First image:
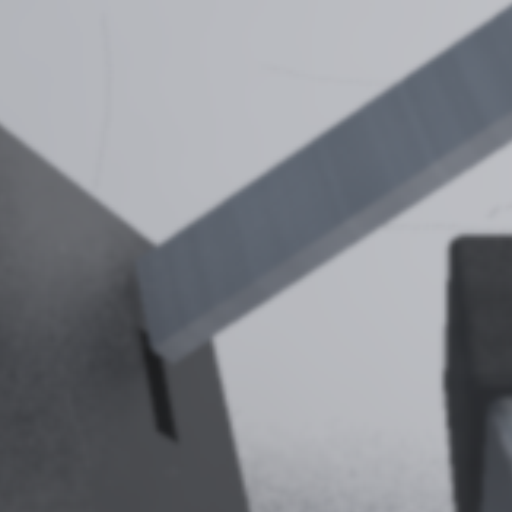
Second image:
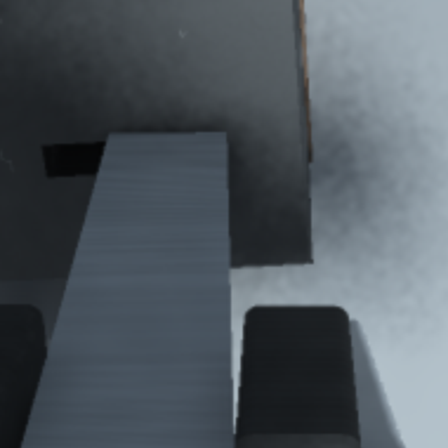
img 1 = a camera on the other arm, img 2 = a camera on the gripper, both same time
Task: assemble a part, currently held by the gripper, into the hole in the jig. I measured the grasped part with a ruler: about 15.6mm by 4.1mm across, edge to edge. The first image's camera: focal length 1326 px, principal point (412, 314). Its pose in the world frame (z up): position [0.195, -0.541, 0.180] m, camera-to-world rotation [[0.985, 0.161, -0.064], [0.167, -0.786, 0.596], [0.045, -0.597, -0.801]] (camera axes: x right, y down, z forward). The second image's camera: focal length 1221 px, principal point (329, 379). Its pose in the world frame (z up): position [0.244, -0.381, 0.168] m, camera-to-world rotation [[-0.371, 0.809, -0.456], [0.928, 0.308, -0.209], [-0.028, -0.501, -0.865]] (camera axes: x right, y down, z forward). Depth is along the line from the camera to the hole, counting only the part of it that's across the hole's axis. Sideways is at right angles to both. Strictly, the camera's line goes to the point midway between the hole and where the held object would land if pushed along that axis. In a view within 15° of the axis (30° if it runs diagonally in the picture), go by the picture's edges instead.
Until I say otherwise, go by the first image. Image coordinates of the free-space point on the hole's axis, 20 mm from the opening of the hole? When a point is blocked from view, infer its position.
(289, 311)
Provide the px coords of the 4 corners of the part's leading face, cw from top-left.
(133, 261), (154, 276), (172, 364), (151, 349)
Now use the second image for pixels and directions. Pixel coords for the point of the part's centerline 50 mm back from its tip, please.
(151, 294)
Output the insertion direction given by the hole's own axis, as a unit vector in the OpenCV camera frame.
[-0.03, -0.49, 0.87]
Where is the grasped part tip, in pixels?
(168, 147)
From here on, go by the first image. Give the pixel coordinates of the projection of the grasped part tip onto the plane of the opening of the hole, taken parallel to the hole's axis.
(139, 319)
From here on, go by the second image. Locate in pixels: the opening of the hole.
(102, 158)
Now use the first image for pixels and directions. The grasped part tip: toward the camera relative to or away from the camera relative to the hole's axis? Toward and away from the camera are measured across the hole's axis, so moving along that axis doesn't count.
Away
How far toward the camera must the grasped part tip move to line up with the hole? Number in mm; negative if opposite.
4.8
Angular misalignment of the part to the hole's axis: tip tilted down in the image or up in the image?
Down
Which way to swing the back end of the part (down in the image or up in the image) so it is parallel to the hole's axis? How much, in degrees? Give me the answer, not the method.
Down, 4°
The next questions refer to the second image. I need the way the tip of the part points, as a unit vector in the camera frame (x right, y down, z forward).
[-0.08, -0.46, 0.89]
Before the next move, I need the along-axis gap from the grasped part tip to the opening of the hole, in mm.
2.2 mm
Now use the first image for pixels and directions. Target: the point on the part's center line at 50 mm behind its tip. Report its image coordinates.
(476, 95)
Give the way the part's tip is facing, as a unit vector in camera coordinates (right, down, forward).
[-0.82, 0.52, 0.24]
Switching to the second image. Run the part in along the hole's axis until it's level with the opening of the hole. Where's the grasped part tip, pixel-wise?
(170, 142)
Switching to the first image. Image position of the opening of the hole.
(158, 384)
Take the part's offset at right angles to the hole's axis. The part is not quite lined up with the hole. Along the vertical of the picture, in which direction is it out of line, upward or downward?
Upward
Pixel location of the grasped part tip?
(152, 311)
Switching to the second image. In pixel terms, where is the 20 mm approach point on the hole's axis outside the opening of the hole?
(80, 212)
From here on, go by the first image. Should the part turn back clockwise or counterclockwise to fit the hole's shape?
counterclockwise
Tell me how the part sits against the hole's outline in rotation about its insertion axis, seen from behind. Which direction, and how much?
Clockwise, 4 degrees
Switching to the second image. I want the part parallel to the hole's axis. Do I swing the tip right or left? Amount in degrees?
Right, 2°
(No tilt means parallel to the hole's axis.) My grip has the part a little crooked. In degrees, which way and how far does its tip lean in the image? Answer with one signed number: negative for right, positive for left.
2°
